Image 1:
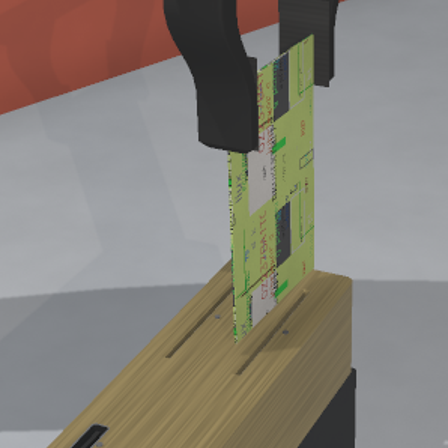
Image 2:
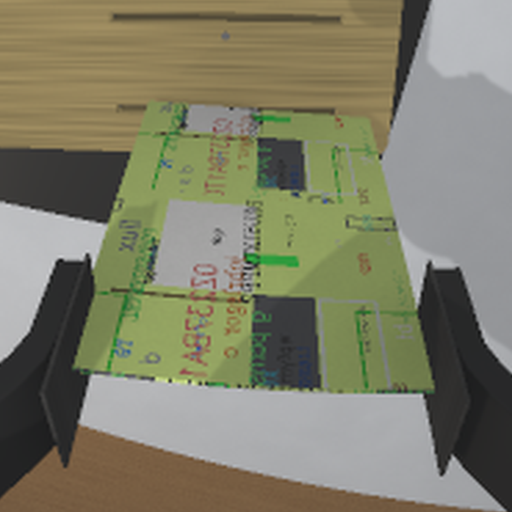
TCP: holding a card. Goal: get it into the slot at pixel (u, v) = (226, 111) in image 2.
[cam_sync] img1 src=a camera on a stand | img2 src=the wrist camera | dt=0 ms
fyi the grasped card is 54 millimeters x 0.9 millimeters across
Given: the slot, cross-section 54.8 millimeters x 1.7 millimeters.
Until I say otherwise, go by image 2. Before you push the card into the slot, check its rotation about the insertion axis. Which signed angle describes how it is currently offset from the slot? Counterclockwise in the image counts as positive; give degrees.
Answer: -4°

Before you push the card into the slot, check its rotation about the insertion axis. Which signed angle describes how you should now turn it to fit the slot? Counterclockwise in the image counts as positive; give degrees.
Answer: +4°

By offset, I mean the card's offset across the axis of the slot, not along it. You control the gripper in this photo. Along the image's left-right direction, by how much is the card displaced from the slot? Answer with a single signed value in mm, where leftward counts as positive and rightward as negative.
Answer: -8.2 mm

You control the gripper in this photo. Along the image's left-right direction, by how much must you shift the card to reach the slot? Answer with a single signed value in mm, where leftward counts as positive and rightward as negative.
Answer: +8.2 mm

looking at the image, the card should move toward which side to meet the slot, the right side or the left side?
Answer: the left side

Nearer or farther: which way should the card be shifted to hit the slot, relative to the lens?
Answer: Farther

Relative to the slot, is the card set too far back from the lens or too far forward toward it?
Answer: Too far forward toward the lens, 3.3 mm.

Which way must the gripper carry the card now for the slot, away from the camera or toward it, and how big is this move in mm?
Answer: Away from the camera, 3.3 mm.

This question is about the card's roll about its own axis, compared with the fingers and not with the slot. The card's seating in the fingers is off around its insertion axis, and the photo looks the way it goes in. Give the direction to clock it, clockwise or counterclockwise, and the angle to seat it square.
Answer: counterclockwise, 4°
